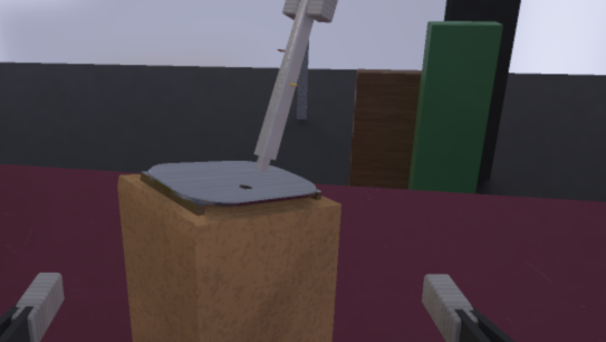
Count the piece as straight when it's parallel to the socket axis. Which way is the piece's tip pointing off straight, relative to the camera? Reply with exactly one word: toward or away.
toward
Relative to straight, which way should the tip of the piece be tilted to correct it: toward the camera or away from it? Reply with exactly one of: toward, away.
away
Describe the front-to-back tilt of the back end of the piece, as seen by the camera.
Leaning away from the camera
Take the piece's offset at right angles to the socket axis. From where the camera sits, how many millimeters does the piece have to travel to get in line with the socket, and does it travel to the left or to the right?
4.0 mm, to the left
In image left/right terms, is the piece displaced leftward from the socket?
No
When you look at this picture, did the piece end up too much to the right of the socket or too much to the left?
right
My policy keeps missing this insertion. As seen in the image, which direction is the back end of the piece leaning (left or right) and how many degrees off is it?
Right, 5 degrees
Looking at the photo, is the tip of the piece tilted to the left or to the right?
To the left.
